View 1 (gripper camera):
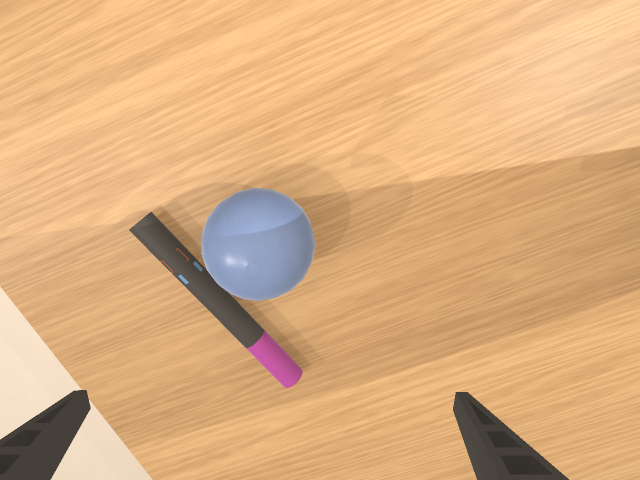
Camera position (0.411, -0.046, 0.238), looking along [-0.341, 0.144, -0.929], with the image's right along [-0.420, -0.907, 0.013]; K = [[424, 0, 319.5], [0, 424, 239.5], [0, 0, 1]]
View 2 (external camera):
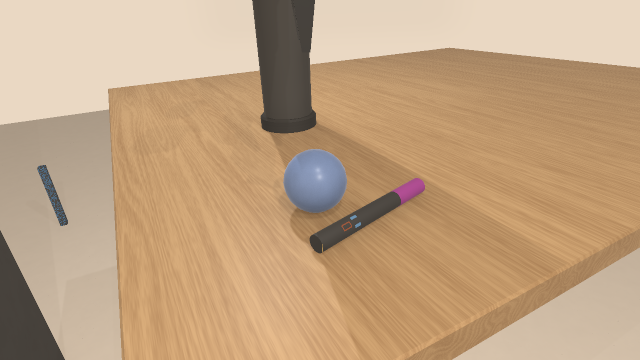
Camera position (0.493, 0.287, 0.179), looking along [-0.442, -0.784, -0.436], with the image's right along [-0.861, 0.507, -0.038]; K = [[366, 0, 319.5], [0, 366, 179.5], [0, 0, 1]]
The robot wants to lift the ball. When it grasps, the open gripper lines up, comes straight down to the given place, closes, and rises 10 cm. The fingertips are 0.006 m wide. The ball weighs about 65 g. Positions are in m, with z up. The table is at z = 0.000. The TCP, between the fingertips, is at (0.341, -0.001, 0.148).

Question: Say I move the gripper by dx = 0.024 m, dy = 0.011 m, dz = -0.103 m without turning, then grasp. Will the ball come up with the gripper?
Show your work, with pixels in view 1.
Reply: Open fingertips: (145, 216) and (351, 219)
Their height above the table: 0.045 m
Way in: clear.
The fingers overlap it by 0.008 m from their tips.
They meet a corner or a slope.
That's too steep for friction to hold.
Answer: No

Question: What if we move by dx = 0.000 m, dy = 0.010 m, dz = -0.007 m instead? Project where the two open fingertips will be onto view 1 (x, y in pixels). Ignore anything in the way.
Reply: (69, 393) and (412, 395)

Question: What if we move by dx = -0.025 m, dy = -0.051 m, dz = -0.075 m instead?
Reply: (306, 276) and (530, 279)

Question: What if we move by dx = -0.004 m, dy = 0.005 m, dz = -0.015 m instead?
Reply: (105, 379) and (427, 381)

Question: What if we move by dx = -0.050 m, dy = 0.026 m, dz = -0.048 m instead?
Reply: (167, 422) and (398, 423)

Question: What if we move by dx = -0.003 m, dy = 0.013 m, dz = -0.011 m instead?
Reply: (78, 394) and (404, 395)

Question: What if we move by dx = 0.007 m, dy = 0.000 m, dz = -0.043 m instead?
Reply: (135, 298) and (411, 300)
